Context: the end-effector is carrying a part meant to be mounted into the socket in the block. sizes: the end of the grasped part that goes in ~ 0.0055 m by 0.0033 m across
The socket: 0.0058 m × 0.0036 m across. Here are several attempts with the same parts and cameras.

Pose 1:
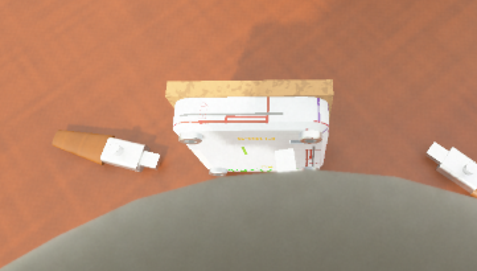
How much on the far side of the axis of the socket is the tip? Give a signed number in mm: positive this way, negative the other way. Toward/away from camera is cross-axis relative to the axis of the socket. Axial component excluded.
-3.2
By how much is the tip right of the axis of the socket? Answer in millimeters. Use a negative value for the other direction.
-4.9
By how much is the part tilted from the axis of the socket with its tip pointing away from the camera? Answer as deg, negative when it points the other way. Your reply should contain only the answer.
-7

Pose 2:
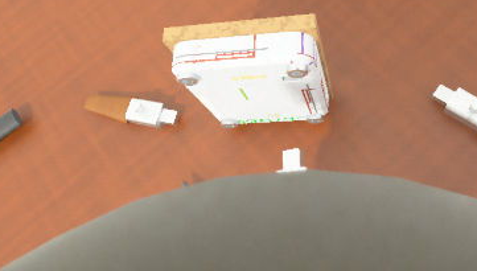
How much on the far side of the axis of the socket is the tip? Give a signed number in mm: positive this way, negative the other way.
2.7
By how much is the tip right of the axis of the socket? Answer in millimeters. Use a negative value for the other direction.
0.5
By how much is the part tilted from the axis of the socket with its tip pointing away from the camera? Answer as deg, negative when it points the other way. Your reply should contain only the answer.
1
